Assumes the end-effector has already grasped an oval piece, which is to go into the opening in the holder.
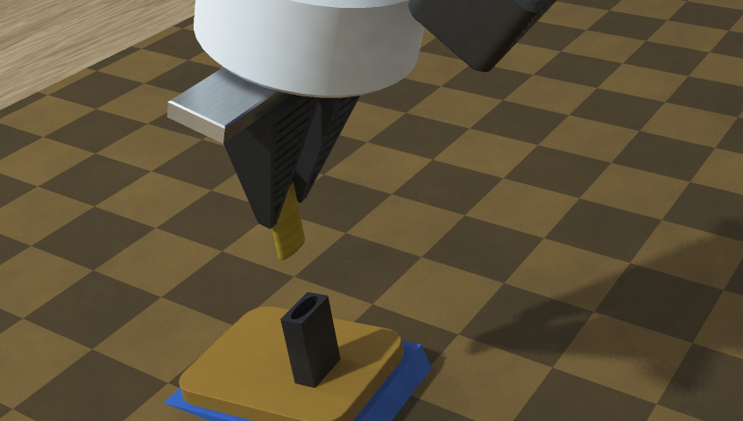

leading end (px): [292, 250]
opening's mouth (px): [304, 307]
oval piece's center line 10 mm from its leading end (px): [287, 226]
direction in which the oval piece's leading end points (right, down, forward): [0.15, 0.88, 0.46]
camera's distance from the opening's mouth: 38.9 cm
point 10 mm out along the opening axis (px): [299, 284]
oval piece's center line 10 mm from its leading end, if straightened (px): [287, 226]
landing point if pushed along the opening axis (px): [304, 307]
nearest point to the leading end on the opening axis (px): [292, 250]
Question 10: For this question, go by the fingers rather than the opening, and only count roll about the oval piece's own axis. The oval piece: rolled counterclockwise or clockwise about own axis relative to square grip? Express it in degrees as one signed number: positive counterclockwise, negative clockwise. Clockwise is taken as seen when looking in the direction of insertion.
0
